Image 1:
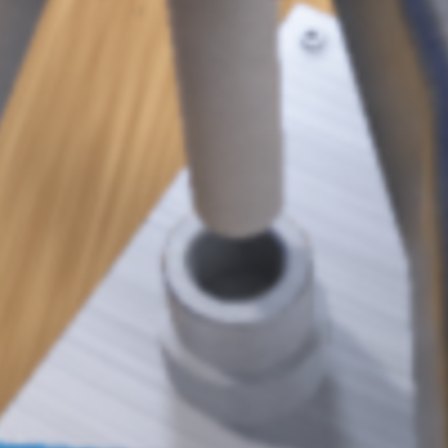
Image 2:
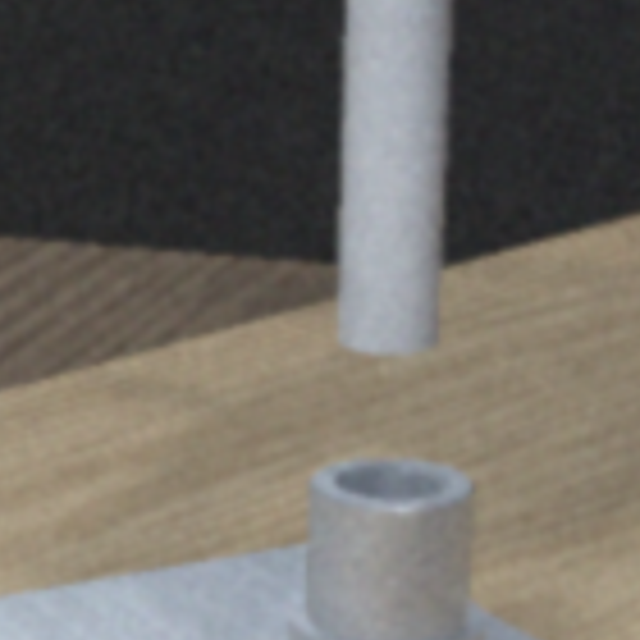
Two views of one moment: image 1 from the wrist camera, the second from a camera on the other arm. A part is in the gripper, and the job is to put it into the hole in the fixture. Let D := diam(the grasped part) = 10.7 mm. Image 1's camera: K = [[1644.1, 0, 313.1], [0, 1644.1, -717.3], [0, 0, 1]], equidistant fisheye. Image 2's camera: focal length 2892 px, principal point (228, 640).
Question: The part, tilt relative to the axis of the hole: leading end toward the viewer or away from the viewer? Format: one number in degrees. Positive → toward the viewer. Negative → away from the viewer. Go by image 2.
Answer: 0.0
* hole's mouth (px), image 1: (236, 260)
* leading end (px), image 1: (238, 196)
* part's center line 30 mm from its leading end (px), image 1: (227, 59)
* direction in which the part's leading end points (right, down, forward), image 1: [0.00, 0.87, 0.50]
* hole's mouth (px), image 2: (391, 481)
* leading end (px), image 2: (387, 341)
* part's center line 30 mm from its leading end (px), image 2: (397, 61)
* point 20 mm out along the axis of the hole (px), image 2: (397, 304)
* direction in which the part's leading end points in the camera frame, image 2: [-0.01, 0.93, 0.36]
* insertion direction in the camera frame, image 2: [-0.01, 0.93, 0.36]
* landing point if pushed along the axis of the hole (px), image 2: (383, 482)
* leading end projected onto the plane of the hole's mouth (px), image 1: (243, 255)
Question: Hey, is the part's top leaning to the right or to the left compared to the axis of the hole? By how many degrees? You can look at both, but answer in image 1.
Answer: 0.0°
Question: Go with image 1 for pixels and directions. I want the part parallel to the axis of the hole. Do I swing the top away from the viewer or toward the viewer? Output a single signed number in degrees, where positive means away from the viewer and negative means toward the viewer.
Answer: 0.0
